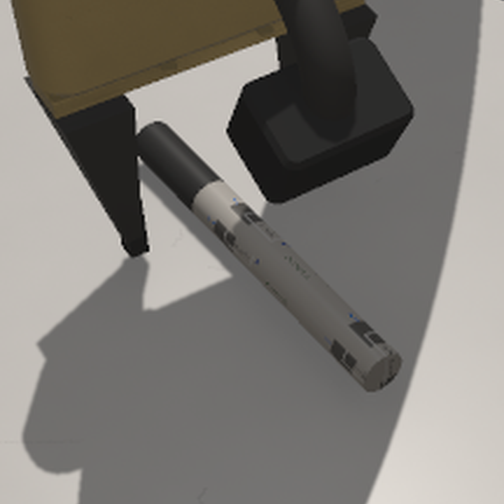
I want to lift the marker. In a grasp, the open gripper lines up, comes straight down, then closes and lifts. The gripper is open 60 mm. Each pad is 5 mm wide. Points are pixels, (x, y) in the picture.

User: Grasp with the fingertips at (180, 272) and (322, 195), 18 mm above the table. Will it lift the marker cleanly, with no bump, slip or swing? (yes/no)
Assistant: no
